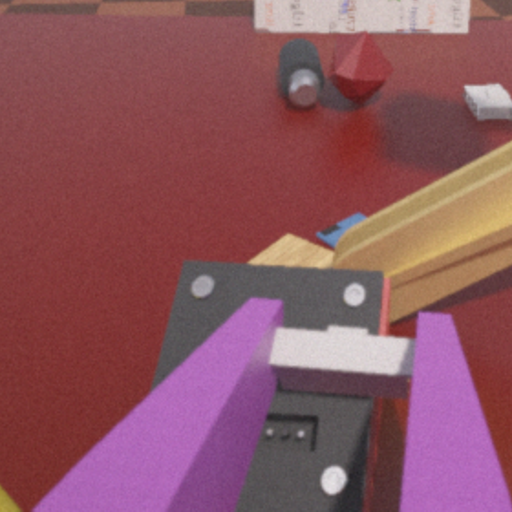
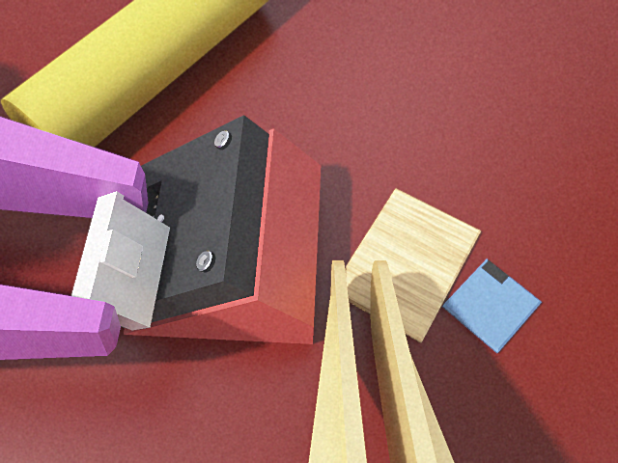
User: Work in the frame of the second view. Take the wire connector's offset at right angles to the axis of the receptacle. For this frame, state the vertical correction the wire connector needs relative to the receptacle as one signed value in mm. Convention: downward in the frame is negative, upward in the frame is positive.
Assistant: +10.4 mm
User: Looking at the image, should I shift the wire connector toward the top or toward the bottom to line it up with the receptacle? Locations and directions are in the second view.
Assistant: Shift it toward the top of the image.
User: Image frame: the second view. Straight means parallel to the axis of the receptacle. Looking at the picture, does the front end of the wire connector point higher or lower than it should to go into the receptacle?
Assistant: lower
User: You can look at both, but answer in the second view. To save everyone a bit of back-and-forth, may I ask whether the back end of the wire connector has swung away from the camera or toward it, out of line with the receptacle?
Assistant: Toward
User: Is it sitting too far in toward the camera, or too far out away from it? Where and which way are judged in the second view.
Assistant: Too far in toward the camera
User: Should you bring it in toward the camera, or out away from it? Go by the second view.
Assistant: Out away from it
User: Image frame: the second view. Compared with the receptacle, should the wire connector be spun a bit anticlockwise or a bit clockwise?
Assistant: anticlockwise
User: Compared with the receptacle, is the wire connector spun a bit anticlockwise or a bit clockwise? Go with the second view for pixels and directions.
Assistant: clockwise
